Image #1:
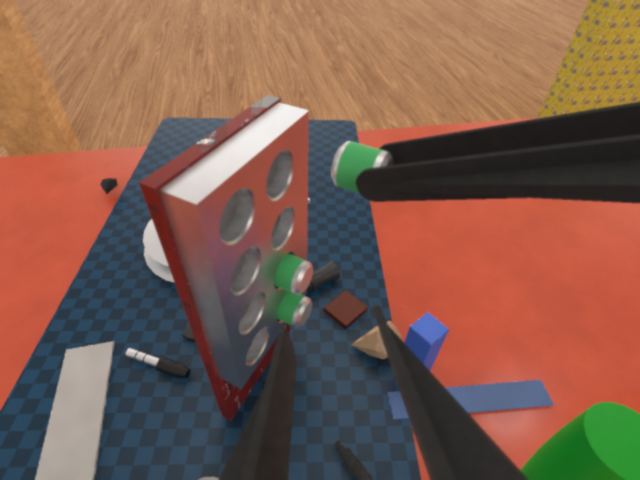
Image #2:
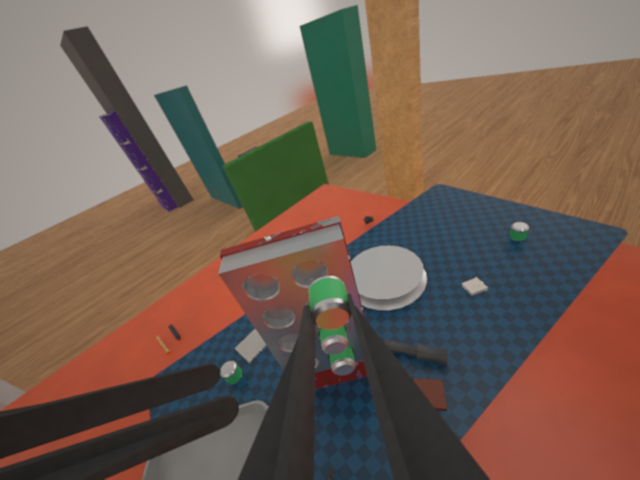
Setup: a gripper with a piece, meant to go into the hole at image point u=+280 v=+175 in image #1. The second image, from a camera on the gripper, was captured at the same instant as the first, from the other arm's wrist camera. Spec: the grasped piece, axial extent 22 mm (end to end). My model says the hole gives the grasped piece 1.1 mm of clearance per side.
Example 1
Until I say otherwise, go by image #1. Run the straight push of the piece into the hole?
Not yet. Shift the piece 13.7 mm down in the image and 2.3 mm toward the camera. Then guide it straight in.
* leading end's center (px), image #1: (339, 162)
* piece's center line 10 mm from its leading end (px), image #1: (359, 168)
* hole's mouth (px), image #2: (309, 274)
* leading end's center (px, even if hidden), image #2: (326, 287)
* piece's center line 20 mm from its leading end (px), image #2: (331, 315)
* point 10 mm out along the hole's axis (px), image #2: (311, 285)
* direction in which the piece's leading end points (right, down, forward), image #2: [-0.12, -0.58, 0.80]
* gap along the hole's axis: 24.6 mm
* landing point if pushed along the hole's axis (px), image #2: (321, 259)
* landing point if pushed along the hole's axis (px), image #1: (291, 147)
